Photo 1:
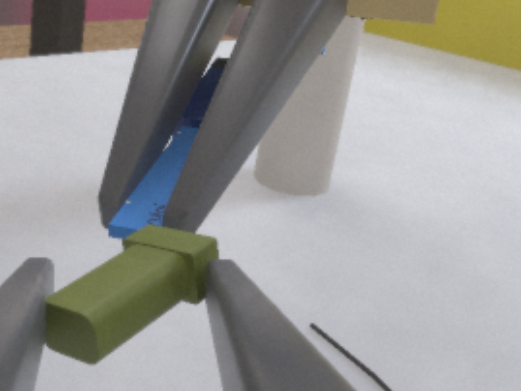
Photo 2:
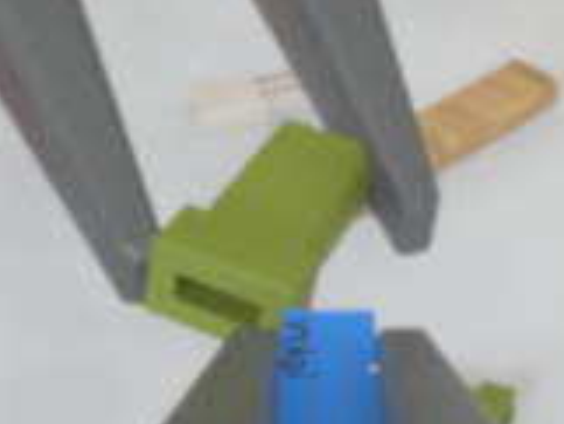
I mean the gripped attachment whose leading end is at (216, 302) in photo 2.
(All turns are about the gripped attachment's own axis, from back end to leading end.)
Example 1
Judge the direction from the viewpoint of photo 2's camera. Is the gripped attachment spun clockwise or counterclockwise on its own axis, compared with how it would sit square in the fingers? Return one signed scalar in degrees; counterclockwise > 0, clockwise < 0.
-10
